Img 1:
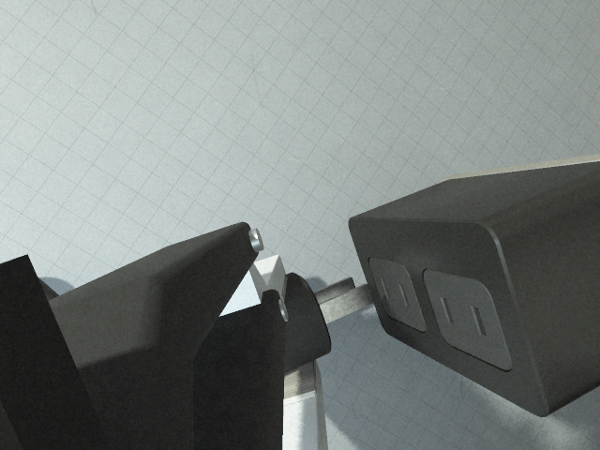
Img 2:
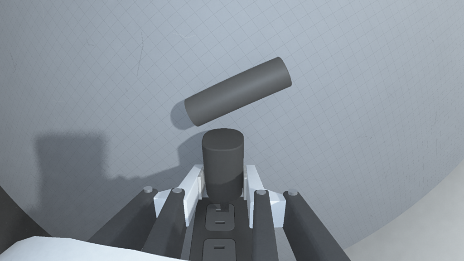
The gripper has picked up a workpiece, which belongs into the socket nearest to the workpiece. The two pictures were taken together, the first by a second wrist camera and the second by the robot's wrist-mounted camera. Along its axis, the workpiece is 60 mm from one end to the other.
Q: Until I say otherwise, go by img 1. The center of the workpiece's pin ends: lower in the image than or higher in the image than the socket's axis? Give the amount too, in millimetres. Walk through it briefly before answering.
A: Leading end at (362, 288), socket at (394, 292)
Gap along the axis ≈ 8.7 mm
Pushed straight in, it lands at (385, 278)
Its miss has a component of 16.7 px toward the top of the picture
Scale that way ≈ 3.16 px/mm
Offset = 16.7 / 3.16 = 5.3 mm
Final answer: 5.3 mm higher
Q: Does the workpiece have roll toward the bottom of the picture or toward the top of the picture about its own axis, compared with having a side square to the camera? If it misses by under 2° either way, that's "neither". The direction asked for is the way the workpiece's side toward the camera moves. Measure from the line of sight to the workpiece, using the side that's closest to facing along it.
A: Down
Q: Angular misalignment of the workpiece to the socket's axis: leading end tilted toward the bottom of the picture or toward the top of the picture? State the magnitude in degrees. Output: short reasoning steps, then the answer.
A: Leading end at (362, 288)
20 mm back along its center line: (306, 313)
If it were straight, that would be at (306, 313)
The difference has a component of 0.0 px toward the top of the picture
At about 3.27 px/mm, that's 0.0 / 3.27 = 0.0 mm
Its back end leans asin(0.0 / 20) = 0° that way
Final answer: 0°
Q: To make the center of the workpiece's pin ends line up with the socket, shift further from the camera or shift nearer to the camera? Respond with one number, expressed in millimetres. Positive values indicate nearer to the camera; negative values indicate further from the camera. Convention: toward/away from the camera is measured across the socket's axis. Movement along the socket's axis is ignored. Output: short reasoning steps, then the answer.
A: Img 1: leading end at (362, 288), socket at (394, 292)
Img 2: leading end at (225, 205), socket at (220, 216)
Let g be the gap along the axis, d the offset away from img 1's camera, and s the offset downward in img 1
s ≈ -5.3 mm
In img 1 it looks 8.8 mm out along the axis: 0.93 g + 0.37 d + 0.01 s = 8.8
In img 2 it looks 8.1 mm out along the axis: 0.64 g + 0.74 d - 0.19 s = 8.1
Solving: g = 8.7 mm, d = 2.1 mm
Final answer: 2.1
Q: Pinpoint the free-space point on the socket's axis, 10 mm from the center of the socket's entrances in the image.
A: (367, 304)
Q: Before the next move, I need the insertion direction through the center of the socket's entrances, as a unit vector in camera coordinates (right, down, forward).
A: [0.91, -0.34, 0.24]
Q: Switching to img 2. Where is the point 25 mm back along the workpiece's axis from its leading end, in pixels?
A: (224, 181)
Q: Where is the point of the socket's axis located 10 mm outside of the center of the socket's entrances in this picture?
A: (219, 207)
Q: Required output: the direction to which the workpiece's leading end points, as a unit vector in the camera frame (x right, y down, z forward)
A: [0.01, 0.89, 0.46]
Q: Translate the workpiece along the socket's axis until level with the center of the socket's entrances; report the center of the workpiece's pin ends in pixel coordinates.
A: (225, 212)
